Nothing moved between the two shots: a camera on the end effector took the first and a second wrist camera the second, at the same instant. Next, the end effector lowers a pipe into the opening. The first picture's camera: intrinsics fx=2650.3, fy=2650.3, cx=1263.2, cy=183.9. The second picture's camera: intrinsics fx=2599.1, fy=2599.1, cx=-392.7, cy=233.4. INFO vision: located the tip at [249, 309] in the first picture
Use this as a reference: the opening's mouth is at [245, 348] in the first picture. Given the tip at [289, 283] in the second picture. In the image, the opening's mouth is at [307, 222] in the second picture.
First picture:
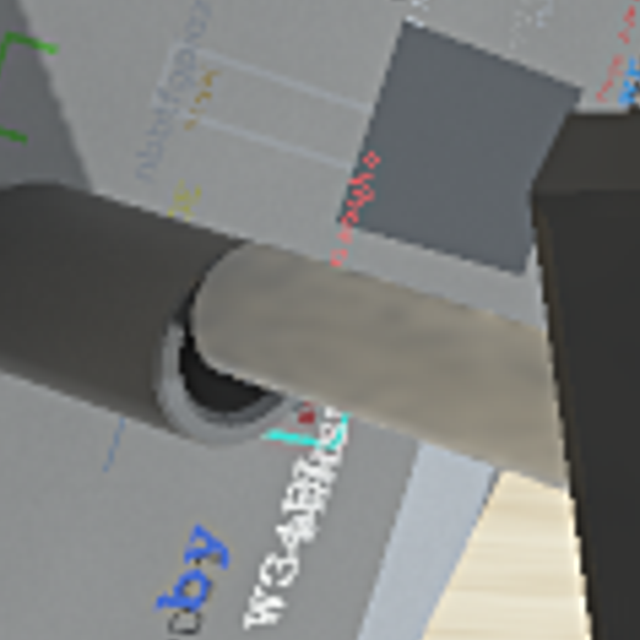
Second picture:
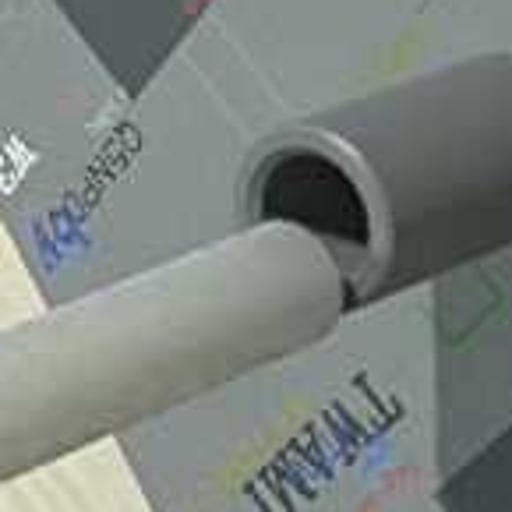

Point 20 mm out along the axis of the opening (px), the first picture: [436, 412]
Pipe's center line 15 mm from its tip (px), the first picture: [391, 355]
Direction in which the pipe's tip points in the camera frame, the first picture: [-0.85, -0.20, 0.49]
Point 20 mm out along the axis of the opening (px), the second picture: [128, 291]
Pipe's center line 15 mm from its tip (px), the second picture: [158, 339]
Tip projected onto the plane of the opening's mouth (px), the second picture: [309, 275]
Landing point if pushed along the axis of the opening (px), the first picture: [227, 301]
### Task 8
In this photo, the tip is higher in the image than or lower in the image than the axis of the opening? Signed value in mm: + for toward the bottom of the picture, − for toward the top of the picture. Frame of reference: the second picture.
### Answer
3.8
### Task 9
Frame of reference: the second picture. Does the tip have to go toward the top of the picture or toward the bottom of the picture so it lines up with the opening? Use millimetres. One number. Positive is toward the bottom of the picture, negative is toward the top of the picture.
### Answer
-3.8
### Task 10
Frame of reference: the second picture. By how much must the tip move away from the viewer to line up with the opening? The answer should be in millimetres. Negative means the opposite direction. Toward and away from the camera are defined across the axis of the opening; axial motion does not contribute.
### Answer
-1.9
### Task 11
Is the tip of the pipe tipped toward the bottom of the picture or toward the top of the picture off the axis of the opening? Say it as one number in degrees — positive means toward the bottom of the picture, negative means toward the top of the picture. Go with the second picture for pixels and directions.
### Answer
-1
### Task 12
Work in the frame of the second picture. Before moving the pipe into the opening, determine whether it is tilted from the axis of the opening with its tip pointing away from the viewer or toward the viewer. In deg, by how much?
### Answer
0 degrees
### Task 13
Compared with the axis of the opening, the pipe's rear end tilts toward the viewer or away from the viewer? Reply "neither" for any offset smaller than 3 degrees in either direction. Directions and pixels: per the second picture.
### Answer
neither
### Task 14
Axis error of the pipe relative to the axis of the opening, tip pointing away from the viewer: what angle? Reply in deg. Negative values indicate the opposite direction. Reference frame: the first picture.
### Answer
1
